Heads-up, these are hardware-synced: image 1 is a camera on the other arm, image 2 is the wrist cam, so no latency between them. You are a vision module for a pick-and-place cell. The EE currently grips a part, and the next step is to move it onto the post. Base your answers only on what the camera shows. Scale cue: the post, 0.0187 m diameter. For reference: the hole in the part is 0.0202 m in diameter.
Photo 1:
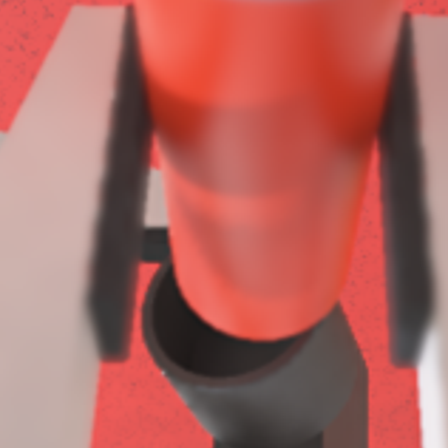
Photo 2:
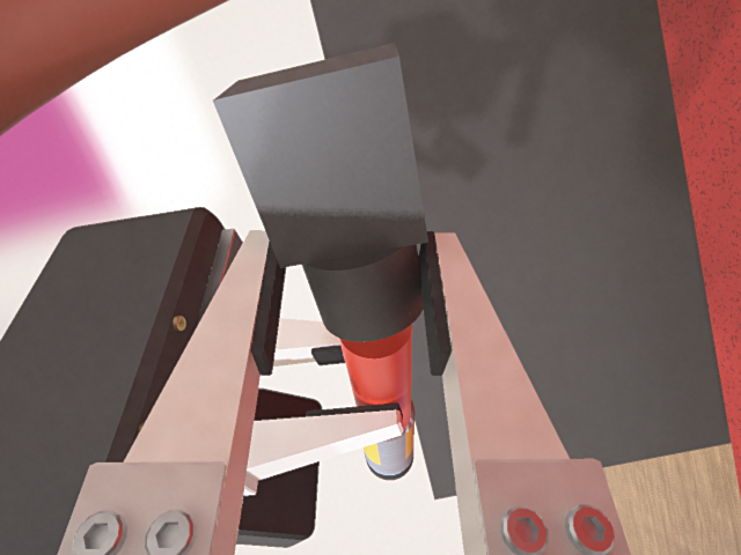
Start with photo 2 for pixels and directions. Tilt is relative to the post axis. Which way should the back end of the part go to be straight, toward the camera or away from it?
Toward the camera, by 17°.

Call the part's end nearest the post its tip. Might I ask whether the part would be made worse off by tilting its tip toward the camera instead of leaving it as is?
Yes

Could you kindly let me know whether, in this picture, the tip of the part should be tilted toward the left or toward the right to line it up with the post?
The tip should be tilted toward the left.

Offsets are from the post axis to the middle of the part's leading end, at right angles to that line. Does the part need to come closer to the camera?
No.

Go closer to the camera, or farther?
Farther.

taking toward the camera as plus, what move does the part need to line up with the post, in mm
-4 mm
